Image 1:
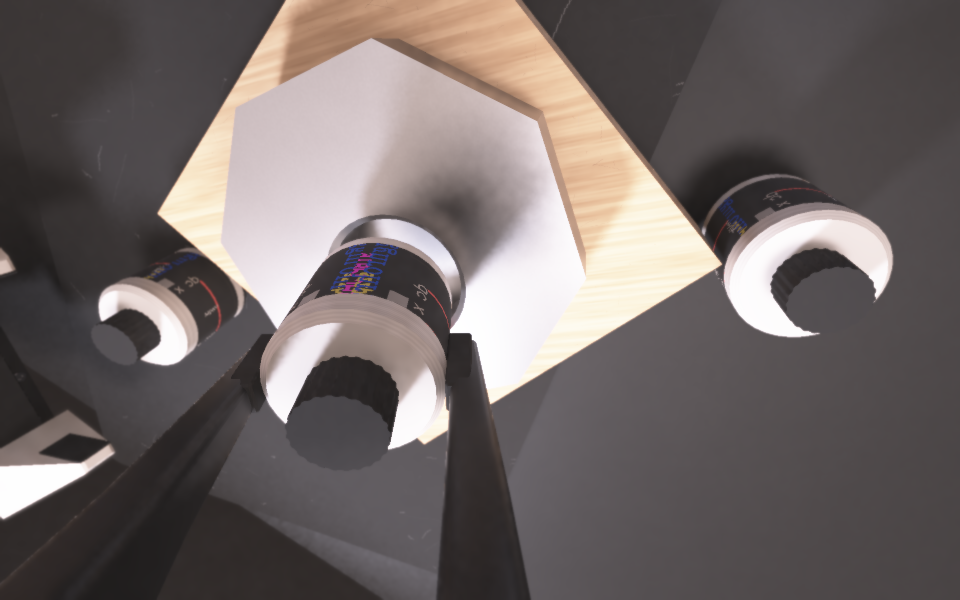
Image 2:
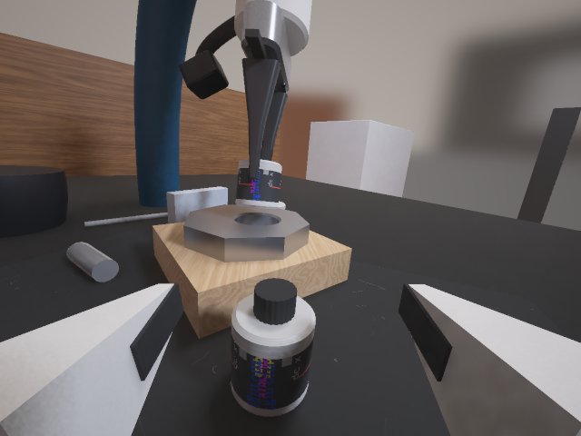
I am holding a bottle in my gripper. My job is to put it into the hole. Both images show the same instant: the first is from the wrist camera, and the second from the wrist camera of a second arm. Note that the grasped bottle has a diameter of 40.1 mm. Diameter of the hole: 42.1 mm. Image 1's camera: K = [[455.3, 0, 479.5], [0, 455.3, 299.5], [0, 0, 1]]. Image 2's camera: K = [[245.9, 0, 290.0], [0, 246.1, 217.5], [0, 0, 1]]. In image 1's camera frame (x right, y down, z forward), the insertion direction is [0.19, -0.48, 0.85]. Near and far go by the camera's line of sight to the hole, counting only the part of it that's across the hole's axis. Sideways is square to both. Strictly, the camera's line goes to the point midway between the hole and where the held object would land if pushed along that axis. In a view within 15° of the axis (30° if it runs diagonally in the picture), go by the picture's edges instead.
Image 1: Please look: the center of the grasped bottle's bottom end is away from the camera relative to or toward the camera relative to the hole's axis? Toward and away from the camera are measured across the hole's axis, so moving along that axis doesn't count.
Toward
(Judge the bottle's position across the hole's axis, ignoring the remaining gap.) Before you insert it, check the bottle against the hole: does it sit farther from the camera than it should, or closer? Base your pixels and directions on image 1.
Closer
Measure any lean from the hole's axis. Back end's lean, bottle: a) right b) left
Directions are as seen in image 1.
a
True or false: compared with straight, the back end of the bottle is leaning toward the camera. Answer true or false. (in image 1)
true
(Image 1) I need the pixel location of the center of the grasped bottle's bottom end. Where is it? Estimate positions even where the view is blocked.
(384, 298)
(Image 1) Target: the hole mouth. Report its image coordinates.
(394, 284)
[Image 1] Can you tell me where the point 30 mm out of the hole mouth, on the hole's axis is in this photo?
(354, 337)
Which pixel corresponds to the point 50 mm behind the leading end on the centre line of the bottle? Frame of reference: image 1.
(343, 420)
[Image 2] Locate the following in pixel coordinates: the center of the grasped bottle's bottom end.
(257, 207)
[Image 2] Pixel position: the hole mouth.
(257, 218)
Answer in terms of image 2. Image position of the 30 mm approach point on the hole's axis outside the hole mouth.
(258, 187)
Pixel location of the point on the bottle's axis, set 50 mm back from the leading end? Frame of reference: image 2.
(261, 153)
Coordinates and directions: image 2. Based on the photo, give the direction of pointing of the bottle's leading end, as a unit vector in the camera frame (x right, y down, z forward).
[-0.09, 0.99, 0.06]
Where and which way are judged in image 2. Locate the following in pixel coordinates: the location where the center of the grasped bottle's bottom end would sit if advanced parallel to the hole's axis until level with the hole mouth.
(256, 218)
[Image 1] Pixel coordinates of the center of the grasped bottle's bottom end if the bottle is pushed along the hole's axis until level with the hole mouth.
(396, 282)
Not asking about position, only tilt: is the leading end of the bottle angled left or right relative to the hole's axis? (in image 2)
Left
